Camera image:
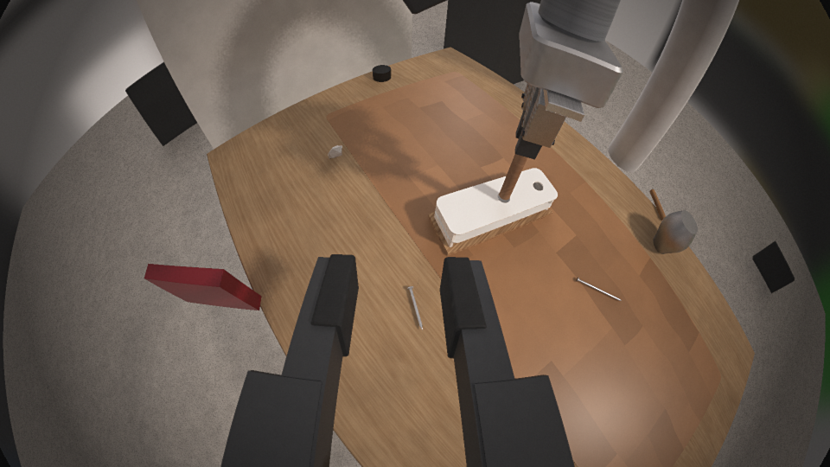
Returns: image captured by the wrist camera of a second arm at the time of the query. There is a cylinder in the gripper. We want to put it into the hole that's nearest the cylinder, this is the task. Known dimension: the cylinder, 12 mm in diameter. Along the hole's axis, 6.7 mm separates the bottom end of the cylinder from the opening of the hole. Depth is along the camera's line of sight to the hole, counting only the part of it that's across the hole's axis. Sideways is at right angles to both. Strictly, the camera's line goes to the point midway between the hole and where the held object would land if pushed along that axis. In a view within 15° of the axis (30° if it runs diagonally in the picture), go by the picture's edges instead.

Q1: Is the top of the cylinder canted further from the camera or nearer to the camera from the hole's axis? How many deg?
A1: Further, 3°
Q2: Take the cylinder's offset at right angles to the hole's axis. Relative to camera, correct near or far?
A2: Far
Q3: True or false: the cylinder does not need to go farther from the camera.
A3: False
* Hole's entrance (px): (503, 197)
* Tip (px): (504, 195)
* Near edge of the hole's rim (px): (501, 201)
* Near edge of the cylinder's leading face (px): (502, 199)
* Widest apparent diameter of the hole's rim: 12 px
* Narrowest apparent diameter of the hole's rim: 9 px
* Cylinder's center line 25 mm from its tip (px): (511, 179)
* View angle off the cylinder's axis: 43°
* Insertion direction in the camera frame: [-0.03, 0.48, 0.88]
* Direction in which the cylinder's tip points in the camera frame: [-0.04, 0.52, 0.85]
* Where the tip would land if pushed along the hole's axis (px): (502, 199)
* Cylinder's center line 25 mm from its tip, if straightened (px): (511, 180)
